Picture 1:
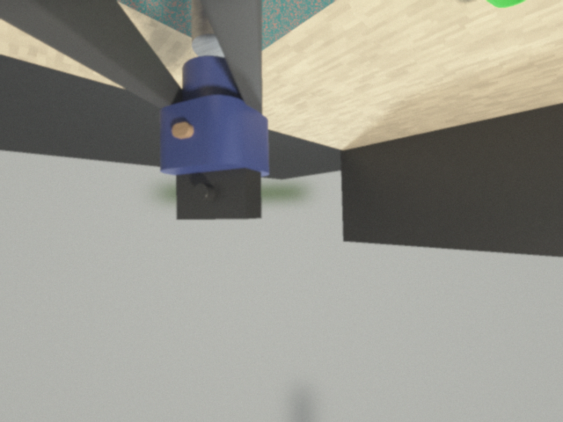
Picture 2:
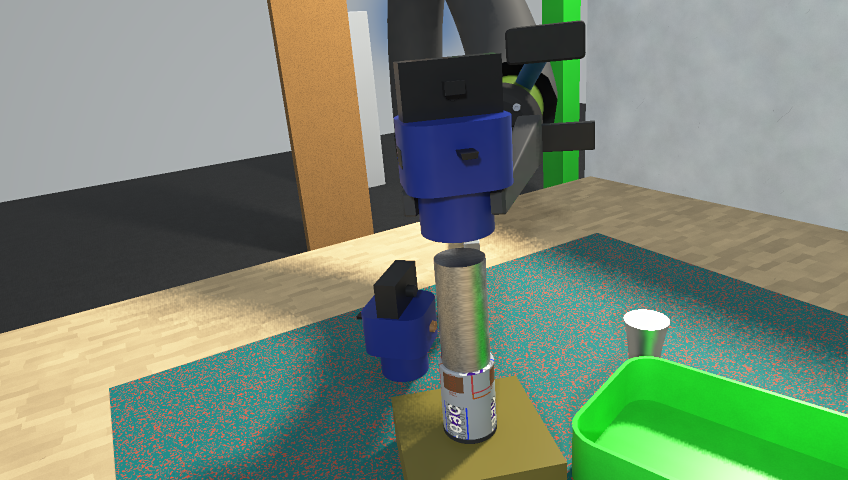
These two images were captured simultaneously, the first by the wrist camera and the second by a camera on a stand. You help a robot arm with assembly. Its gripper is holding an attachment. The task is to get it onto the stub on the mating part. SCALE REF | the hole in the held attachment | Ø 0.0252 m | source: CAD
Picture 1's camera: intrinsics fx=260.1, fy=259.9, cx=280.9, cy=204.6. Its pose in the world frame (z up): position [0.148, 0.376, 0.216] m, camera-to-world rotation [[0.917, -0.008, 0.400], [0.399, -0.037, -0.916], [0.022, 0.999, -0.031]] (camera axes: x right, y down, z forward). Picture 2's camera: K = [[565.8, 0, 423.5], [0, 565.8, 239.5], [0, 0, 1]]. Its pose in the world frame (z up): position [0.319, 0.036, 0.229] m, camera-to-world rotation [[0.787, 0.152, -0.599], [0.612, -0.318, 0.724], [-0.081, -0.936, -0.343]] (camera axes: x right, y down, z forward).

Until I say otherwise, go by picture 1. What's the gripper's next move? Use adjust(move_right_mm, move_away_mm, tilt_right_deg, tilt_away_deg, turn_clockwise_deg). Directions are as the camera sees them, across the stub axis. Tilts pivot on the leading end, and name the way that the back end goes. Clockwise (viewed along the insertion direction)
adjust(0.0, 0.1, 0, 0, 0)
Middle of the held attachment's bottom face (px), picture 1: (216, 74)
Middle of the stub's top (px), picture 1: (216, 49)
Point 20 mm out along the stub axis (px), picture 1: (216, 86)
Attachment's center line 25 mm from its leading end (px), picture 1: (217, 121)
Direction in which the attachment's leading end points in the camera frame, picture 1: [-0.02, -1.00, 0.03]
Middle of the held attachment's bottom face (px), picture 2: (457, 230)
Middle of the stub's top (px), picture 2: (459, 257)
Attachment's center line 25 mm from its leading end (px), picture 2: (454, 178)
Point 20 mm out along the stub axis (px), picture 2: (456, 217)
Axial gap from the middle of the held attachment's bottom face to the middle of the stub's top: 13.6 mm
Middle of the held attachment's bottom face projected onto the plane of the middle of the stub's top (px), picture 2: (459, 257)
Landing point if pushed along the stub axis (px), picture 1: (216, 49)
